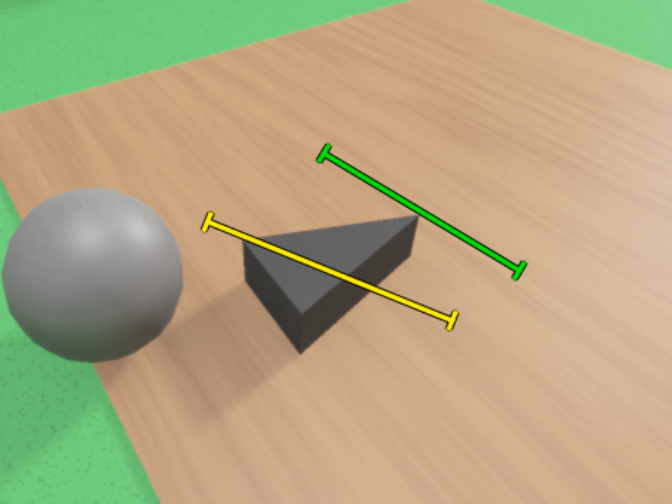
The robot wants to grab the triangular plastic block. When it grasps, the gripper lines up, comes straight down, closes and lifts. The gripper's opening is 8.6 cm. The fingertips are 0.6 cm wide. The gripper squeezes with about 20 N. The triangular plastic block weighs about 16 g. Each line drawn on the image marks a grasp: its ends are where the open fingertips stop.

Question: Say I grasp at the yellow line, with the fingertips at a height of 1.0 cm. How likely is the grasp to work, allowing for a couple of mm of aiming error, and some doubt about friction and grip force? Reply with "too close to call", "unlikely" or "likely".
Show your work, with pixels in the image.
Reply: Open fingertips: (207, 221) and (452, 320)
Way in: clear.
The fingers overlap it by 0.8 cm from their tips.
Width at the pads: 2.9 cm
Once gripped, the pads press on it about 20° from head-on.
Weight: about 16 g
Center of mass: (321, 274), 0.3 cm horizontally from the middle of where it's gripped
The pads can hold that.
Answer: likely
